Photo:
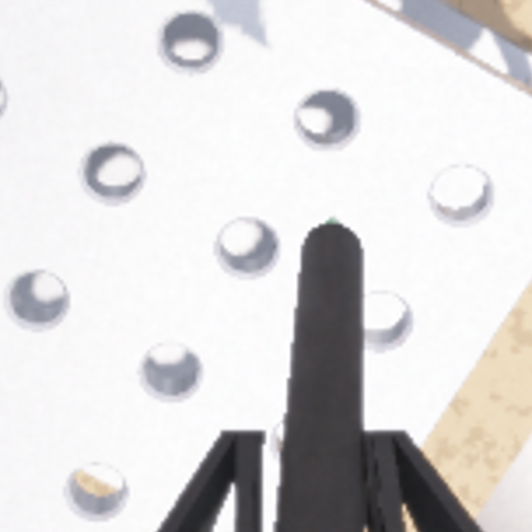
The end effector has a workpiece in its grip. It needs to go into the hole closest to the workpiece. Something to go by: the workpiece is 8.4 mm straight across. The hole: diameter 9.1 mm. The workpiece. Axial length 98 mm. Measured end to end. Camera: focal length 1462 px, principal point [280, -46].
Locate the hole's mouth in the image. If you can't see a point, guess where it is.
[327, 119]

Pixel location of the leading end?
[333, 217]

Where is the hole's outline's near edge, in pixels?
[324, 92]

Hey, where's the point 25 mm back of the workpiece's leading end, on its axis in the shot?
[330, 293]

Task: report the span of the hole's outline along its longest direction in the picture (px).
57

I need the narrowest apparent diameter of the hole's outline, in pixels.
54

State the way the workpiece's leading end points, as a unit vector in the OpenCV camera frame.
[0.05, -0.20, 0.98]

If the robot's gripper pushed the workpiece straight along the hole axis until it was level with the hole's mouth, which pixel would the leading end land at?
[326, 153]

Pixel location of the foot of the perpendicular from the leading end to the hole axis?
[335, 180]

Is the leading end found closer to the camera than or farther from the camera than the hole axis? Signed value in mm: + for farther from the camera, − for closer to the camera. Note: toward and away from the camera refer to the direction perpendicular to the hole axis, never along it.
+5.4

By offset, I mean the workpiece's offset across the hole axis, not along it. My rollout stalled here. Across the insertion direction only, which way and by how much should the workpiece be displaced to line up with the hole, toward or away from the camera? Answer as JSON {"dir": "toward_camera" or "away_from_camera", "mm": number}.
{"dir": "toward_camera", "mm": 5.4}
